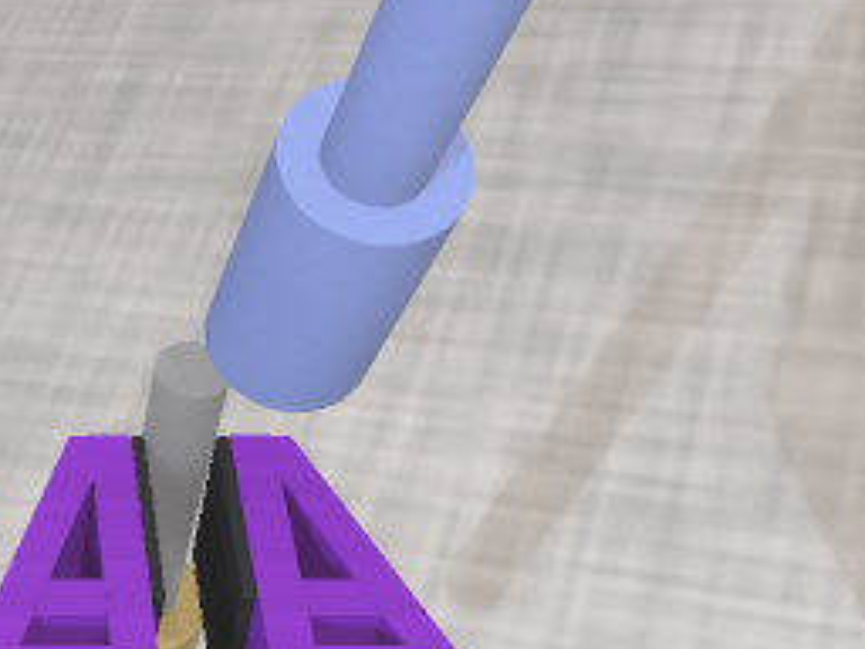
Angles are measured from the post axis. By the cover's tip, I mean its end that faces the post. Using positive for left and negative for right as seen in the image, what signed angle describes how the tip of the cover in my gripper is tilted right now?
5°
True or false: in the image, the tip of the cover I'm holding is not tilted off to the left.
False
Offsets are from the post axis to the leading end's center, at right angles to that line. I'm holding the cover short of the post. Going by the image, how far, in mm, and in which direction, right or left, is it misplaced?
6 mm, right
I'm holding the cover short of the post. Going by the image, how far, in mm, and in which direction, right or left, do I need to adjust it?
6 mm, left
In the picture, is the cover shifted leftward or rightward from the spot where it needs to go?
It's shifted rightward.
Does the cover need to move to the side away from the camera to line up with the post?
No
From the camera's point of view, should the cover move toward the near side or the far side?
Toward the near side.
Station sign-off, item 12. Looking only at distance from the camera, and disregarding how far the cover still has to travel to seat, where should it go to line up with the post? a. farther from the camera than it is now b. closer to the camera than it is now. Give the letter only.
b
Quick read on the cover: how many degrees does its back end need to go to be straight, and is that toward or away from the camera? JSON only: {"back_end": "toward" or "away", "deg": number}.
{"back_end": "away", "deg": 11}
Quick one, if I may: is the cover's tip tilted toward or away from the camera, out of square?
Away
